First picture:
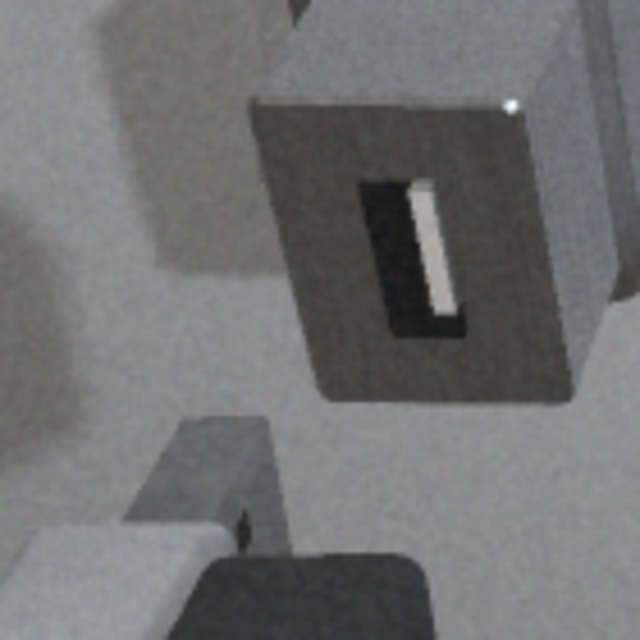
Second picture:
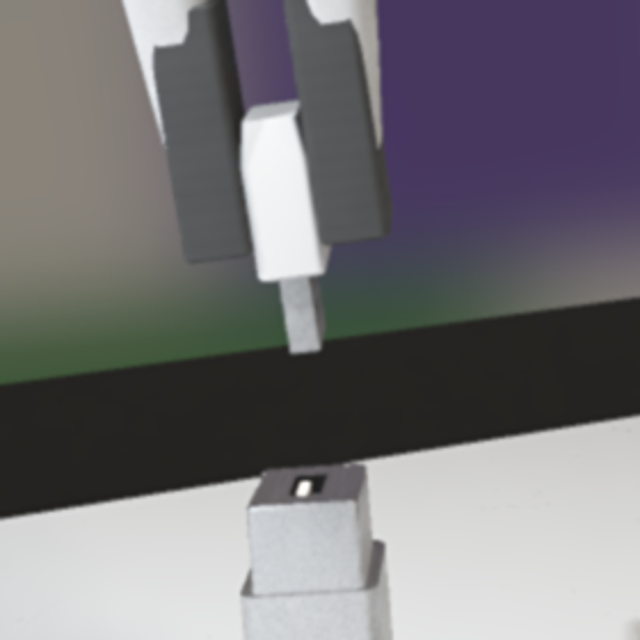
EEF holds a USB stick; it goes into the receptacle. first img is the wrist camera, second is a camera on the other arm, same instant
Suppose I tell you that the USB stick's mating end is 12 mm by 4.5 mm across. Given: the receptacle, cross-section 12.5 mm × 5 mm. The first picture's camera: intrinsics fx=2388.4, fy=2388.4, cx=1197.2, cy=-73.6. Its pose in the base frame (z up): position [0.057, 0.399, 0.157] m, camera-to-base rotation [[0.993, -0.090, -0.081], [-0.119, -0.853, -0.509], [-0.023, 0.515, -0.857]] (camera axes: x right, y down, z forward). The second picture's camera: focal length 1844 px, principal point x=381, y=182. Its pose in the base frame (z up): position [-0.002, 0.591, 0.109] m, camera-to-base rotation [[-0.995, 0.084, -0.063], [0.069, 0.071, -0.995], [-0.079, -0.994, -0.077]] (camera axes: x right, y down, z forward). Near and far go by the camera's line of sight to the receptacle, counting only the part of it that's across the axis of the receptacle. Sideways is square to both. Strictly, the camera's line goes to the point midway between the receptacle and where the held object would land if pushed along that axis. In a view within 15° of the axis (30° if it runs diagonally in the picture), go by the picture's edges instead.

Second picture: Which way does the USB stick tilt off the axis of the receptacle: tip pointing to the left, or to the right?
right
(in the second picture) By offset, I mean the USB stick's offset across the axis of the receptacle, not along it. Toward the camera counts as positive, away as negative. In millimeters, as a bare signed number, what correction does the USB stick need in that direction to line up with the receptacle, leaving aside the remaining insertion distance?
-1.6
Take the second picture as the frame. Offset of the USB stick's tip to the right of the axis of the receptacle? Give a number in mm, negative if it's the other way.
1.9
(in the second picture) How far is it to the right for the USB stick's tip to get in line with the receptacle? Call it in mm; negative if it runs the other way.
-1.9
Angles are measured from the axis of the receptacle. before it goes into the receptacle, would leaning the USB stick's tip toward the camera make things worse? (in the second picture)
no
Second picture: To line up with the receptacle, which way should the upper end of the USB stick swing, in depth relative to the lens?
Away from the lens
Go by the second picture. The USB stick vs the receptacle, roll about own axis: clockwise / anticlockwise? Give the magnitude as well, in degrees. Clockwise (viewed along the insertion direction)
0°
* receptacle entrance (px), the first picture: x=414, y=261
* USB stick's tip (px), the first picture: x=244, y=508
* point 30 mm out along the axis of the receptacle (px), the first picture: x=236, y=633
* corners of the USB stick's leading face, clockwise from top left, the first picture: x=182, y=414, x=269, y=413, x=303, y=597, x=219, y=599
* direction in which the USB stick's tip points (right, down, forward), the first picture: [-0.03, -0.39, 0.92]
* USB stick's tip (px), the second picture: x=308, y=340
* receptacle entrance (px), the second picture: x=308, y=484
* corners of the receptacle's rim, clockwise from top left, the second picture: x=296, y=476, x=327, y=473, x=321, y=493, x=288, y=495
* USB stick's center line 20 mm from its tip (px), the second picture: x=288, y=213
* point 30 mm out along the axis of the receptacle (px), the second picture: x=292, y=291
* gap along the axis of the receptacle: 22.6 mm
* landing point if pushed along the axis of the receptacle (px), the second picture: x=320, y=486
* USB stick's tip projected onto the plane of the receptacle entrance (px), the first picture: x=377, y=242
